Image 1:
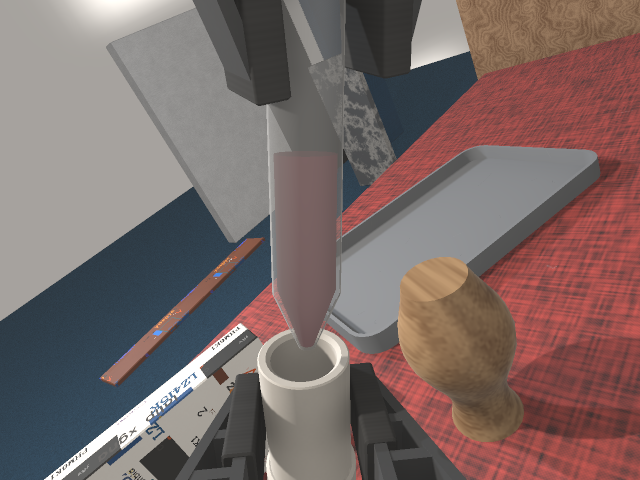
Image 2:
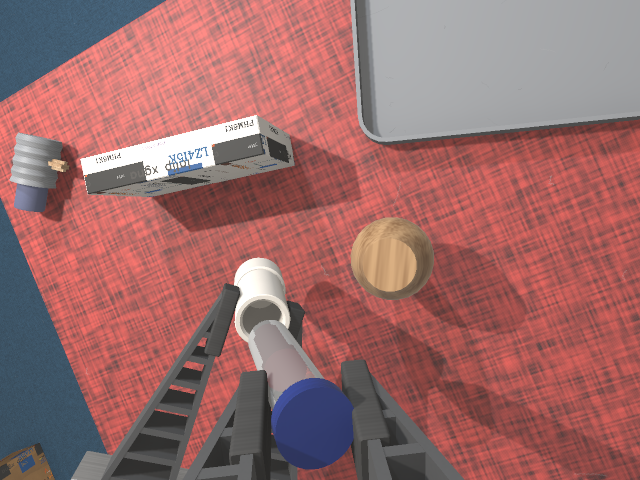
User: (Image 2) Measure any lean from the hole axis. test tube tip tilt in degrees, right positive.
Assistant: -7

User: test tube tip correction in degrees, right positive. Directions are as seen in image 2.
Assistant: 7

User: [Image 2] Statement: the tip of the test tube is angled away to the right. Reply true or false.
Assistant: false

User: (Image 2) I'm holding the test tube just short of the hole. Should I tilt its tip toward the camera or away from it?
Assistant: Toward the camera.

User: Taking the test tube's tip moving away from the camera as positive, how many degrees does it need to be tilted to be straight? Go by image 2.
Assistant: -7°

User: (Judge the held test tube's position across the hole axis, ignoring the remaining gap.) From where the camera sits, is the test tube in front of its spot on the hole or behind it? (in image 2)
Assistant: behind

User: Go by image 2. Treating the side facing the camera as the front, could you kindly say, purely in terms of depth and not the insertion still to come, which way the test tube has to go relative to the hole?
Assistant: Toward the front

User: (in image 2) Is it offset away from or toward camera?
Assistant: Away
